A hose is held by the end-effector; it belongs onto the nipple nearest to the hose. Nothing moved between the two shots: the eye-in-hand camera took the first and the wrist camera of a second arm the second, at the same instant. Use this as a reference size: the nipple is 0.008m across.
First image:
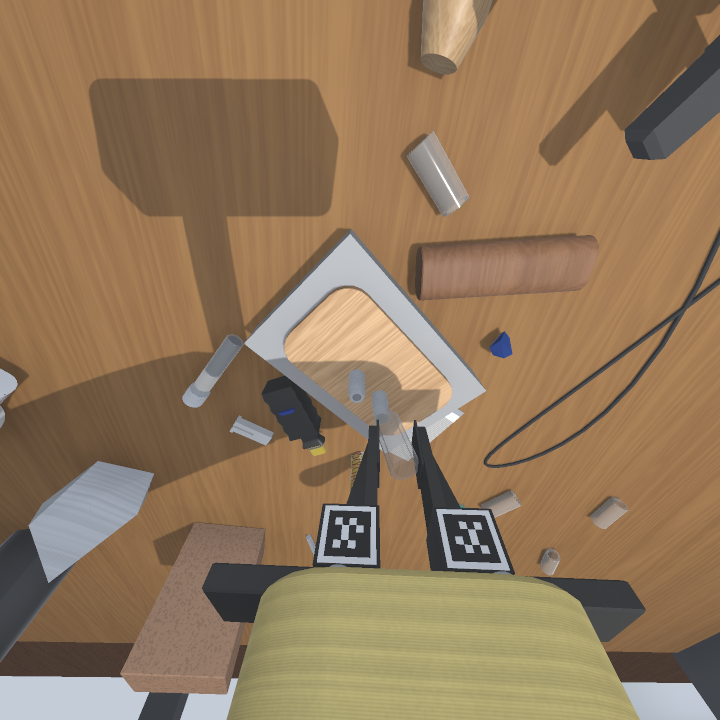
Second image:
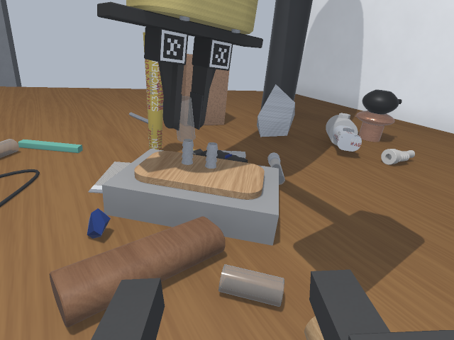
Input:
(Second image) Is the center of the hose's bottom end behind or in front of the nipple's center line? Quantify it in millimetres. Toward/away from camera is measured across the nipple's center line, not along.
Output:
in front, 1.2 mm

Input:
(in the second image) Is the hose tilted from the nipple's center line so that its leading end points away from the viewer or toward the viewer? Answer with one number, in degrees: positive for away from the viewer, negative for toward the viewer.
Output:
6

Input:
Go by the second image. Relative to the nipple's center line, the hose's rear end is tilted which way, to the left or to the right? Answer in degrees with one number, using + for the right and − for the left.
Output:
-9
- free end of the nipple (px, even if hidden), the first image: [382, 418]
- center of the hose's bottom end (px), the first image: [385, 419]
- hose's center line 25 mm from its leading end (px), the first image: [403, 463]
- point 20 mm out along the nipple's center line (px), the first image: [386, 452]
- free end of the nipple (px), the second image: [188, 140]
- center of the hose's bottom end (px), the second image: [186, 138]
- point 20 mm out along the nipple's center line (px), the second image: [189, 111]
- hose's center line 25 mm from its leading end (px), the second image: [182, 102]
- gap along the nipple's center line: 1.4 mm
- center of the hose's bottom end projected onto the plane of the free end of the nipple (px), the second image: [186, 140]
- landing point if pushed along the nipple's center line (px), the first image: [385, 417]

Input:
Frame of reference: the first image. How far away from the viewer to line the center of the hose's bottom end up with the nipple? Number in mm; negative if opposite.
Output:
0.2

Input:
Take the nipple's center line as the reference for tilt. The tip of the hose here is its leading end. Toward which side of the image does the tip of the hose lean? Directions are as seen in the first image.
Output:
Left
